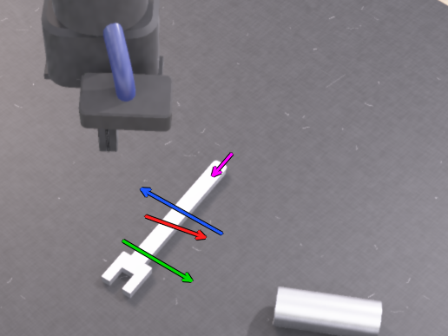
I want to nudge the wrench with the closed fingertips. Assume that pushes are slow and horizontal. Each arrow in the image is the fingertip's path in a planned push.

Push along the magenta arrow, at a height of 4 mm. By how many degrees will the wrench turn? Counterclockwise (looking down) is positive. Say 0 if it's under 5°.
0
